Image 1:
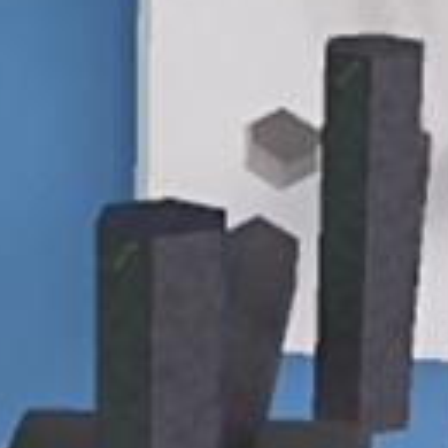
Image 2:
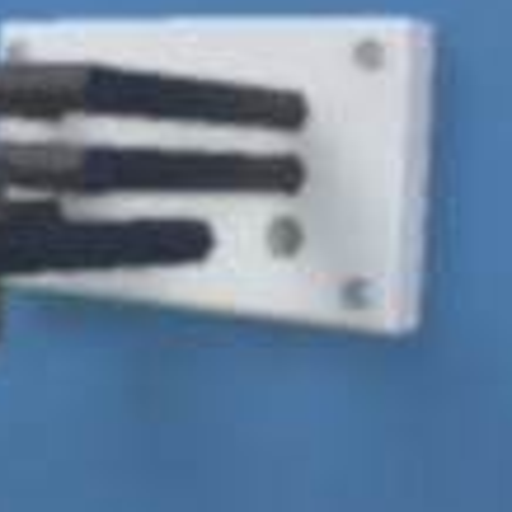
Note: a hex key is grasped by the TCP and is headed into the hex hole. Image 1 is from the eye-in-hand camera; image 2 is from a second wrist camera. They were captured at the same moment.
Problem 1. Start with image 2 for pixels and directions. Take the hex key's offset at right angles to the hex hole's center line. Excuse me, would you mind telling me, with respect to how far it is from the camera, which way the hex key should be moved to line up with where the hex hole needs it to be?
Farther from the camera

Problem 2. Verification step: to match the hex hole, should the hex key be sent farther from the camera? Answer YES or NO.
YES
